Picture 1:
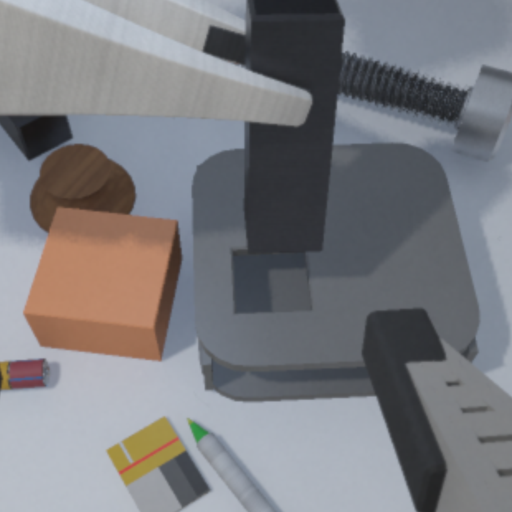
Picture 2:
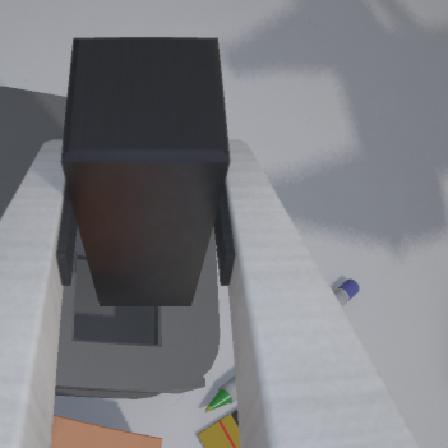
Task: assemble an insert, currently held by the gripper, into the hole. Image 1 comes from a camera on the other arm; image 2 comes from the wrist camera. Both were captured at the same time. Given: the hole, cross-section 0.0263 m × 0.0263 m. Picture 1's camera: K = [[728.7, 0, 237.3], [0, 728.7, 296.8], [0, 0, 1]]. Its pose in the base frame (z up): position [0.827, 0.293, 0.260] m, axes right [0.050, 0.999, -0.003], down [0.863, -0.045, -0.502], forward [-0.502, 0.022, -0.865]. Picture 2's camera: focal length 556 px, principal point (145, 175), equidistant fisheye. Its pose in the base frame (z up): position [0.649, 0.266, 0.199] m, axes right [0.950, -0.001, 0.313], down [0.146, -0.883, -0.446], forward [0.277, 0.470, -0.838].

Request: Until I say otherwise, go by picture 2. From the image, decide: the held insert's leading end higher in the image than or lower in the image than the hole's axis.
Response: Higher
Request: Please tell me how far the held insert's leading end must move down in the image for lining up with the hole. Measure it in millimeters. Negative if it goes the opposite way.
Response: +2.2
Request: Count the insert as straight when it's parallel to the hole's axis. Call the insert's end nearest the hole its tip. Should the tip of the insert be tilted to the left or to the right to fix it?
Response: The tip should be tilted to the left.
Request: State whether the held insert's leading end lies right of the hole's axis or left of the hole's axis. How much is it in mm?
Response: 0.2 mm left
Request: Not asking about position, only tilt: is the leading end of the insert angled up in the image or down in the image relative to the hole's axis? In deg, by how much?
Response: 1° down
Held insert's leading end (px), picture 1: (281, 232)
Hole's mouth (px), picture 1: (271, 278)
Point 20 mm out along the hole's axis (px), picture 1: (273, 246)
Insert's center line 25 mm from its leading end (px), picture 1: (285, 165)
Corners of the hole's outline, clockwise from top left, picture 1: (232, 248), (305, 245), (312, 308), (236, 312)
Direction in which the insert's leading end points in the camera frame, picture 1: [0.00, 0.75, 0.66]
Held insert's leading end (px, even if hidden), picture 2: (145, 265)
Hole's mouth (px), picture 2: (118, 299)
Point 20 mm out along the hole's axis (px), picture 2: (137, 281)
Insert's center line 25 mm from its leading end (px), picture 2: (145, 226)
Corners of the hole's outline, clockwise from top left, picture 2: (77, 254), (158, 263), (159, 344), (73, 338)
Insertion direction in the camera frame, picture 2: [-0.31, 0.45, 0.84]
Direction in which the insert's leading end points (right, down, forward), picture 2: [0.00, 0.49, 0.87]
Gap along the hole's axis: 27.2 mm
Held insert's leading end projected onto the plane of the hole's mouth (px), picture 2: (117, 292)
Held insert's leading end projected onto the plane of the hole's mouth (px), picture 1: (277, 277)
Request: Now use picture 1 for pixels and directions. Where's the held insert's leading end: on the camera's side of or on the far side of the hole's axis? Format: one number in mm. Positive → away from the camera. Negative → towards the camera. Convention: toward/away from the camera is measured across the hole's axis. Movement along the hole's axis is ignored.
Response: +0.5
